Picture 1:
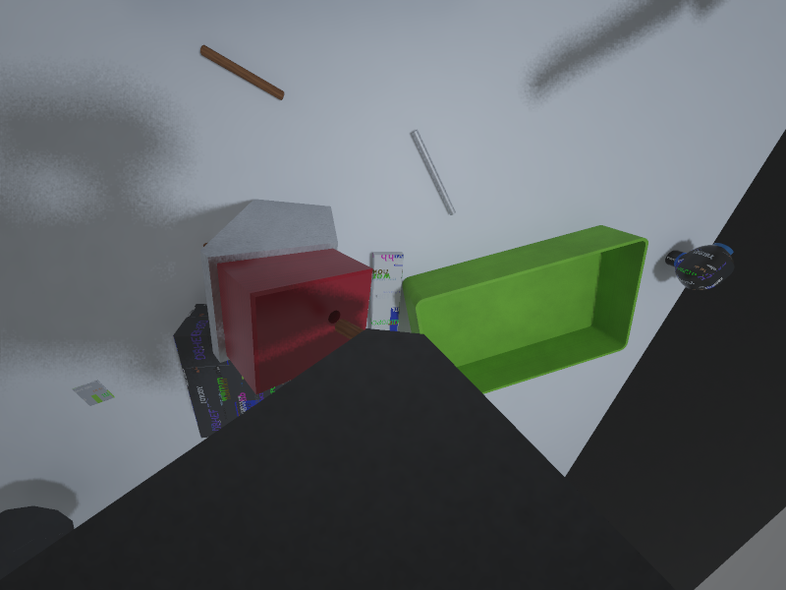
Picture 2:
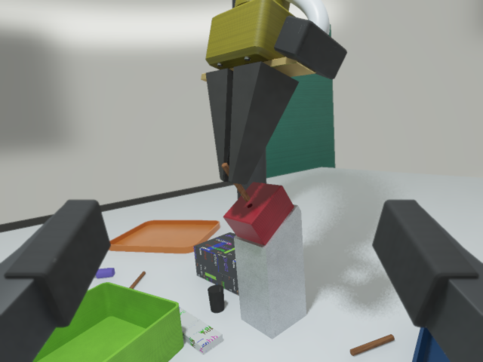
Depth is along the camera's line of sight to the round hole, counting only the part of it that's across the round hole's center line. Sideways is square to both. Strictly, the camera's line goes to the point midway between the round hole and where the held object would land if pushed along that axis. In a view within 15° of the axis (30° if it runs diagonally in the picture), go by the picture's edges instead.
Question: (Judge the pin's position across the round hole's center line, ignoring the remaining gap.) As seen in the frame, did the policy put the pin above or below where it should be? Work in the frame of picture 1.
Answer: Below
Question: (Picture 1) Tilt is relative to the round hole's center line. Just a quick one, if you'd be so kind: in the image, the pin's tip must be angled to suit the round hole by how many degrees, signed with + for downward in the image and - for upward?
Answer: -5°
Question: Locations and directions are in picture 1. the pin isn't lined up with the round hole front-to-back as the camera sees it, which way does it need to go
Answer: back, away from the camera
